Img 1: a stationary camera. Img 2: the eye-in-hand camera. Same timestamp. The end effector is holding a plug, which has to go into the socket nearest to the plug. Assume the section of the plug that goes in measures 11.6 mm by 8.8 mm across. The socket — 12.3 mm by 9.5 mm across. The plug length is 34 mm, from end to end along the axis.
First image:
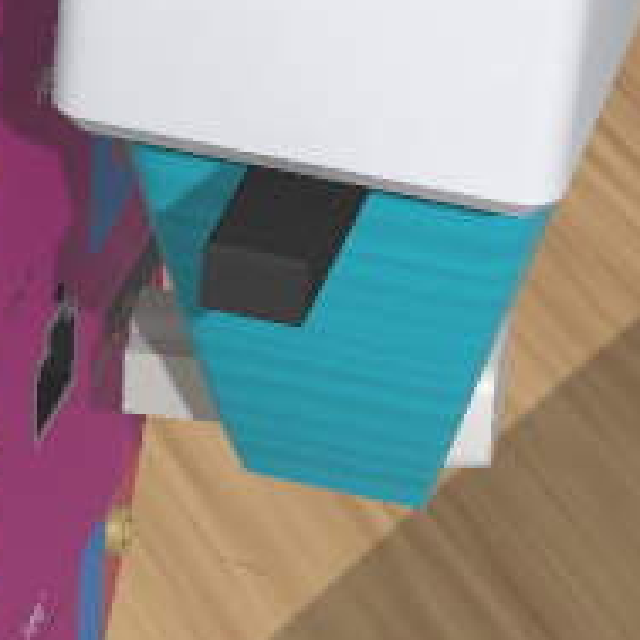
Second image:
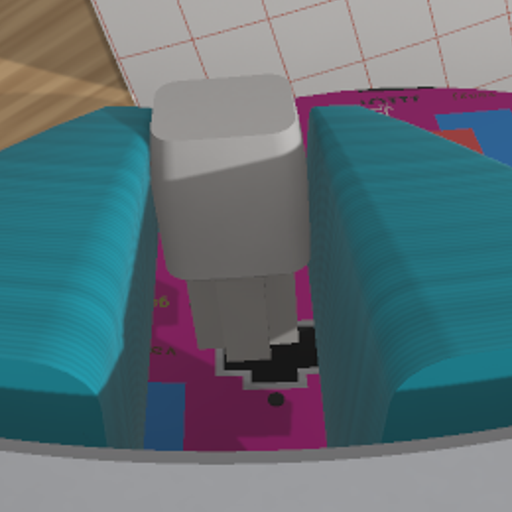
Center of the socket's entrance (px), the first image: x=55, y=373
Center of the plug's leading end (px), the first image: x=133, y=350
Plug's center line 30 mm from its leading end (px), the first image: x=456, y=385
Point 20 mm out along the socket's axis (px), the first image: x=264, y=407
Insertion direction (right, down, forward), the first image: [-0.94, -0.16, 0.29]
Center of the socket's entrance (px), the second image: x=272, y=347
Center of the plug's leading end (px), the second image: x=247, y=327
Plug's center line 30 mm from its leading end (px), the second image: x=226, y=138
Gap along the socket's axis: 6.5 mm
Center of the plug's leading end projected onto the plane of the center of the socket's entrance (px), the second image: x=246, y=358
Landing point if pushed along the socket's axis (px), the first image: x=66, y=339
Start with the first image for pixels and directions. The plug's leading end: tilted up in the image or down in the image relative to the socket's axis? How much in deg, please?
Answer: Down, 3 degrees
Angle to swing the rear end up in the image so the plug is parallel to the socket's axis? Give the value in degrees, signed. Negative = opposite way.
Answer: -3
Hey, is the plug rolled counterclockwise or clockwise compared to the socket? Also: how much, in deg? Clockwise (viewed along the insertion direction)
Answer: 0 degrees
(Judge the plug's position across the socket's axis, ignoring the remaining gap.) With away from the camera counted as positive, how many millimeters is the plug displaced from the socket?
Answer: 1.9 mm
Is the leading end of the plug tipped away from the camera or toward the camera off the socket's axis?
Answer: Toward
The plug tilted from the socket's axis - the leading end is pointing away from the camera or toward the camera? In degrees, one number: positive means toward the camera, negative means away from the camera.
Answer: 4
